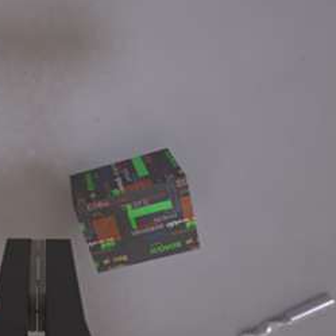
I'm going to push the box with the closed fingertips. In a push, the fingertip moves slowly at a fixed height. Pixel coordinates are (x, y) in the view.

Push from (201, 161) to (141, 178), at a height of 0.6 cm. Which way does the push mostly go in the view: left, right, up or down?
left

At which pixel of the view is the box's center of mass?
(132, 210)

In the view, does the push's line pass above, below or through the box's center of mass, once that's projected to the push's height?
Above it

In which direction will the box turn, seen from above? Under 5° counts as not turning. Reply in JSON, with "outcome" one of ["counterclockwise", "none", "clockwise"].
{"outcome": "counterclockwise"}
